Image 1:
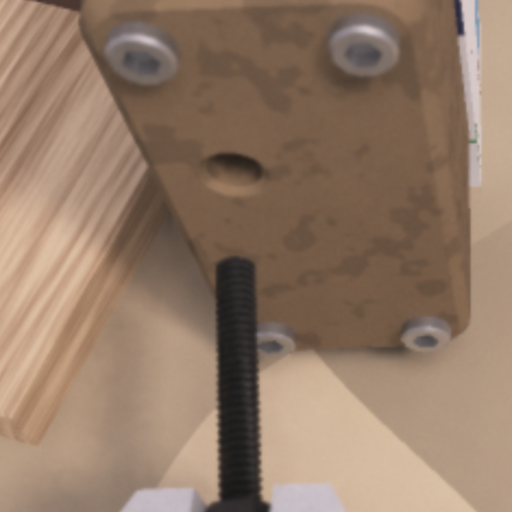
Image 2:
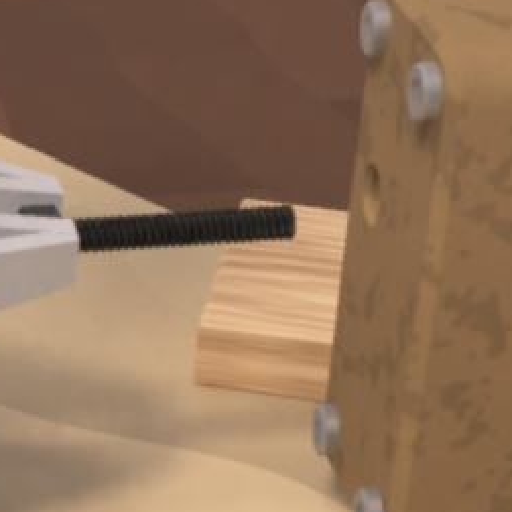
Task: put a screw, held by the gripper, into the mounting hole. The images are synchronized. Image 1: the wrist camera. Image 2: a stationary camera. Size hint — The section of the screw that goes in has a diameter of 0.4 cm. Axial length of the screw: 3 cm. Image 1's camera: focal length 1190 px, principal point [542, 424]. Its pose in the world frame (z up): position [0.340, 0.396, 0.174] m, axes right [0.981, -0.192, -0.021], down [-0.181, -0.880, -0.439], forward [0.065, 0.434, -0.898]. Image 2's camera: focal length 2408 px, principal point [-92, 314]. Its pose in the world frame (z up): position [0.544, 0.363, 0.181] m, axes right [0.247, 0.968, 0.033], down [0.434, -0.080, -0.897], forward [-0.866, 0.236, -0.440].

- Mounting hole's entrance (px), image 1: [234, 175]
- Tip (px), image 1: [235, 266]
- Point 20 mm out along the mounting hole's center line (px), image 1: [215, 348]
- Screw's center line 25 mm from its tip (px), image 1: [240, 497]
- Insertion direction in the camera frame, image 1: [-0.03, -0.90, 0.44]
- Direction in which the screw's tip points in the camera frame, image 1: [-0.13, -0.90, 0.42]
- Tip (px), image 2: [290, 222]
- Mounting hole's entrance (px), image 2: [371, 194]
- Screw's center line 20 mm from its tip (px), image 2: [114, 233]
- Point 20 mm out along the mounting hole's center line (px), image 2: [191, 194]
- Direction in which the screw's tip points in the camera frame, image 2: [0.98, -0.07, 0.17]
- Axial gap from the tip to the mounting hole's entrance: 8.7 mm
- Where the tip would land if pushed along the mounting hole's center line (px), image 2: [368, 221]
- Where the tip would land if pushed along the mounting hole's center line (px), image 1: [242, 195]
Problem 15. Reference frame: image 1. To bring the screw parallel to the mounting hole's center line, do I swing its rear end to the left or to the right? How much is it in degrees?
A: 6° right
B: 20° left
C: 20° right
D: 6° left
D
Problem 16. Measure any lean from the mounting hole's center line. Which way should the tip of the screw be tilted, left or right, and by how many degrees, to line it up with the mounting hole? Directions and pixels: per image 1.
Right, 6 degrees
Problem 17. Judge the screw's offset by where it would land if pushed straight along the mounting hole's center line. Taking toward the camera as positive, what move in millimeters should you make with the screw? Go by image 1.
3.1 mm
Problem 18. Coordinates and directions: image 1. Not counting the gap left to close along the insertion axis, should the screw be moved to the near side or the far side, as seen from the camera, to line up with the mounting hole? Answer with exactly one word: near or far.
near
